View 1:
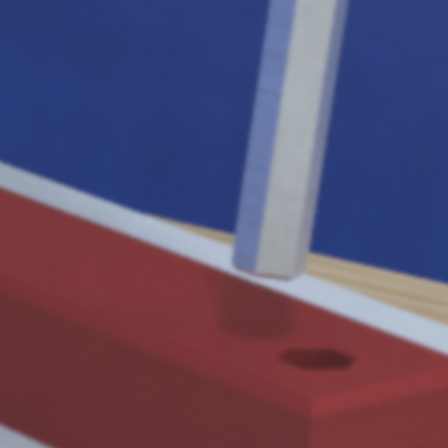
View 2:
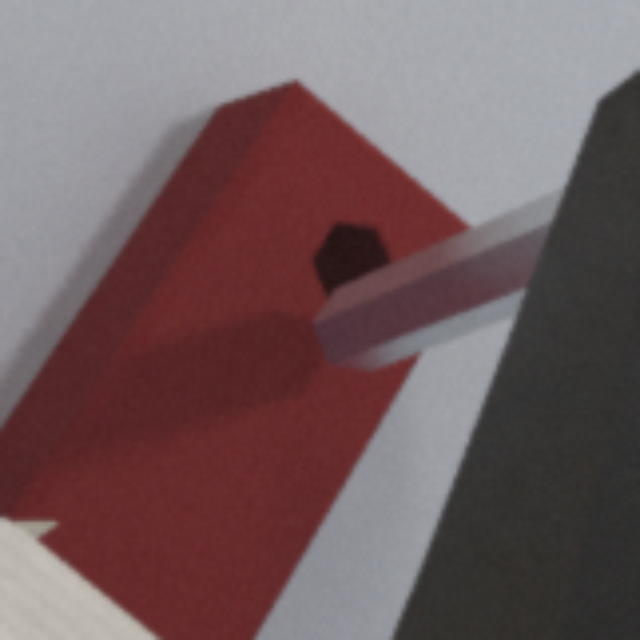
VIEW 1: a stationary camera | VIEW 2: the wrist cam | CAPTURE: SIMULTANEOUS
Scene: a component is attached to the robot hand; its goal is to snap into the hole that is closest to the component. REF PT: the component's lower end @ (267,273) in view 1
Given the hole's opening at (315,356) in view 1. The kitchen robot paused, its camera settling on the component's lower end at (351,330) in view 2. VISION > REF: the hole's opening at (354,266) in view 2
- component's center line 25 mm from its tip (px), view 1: (308,8)
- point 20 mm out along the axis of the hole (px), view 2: (483,237)
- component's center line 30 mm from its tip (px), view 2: (517,262)
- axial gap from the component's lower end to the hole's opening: 6.3 mm
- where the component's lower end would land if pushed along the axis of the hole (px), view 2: (312,337)
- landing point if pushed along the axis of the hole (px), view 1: (263,336)

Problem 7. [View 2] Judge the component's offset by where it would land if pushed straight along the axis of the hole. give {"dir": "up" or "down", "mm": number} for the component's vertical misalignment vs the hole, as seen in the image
{"dir": "down", "mm": 5.1}

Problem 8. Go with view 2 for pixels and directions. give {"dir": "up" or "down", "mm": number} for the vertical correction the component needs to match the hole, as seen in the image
{"dir": "up", "mm": 5.1}

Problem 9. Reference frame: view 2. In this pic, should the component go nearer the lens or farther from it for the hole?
Farther

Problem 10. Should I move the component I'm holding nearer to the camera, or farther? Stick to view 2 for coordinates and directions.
I should move it farther.

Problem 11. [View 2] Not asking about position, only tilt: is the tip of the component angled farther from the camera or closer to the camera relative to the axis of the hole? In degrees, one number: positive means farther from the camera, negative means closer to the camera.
5.7

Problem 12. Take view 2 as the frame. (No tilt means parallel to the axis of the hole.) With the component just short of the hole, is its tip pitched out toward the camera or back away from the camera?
Back away from the camera

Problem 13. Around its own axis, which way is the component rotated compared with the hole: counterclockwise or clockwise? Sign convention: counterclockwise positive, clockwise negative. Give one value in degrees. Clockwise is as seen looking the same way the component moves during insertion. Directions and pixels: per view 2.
-2.3

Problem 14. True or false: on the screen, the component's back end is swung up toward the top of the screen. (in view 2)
True

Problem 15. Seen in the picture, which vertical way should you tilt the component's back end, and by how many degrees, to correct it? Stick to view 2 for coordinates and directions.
Down, 5.1°
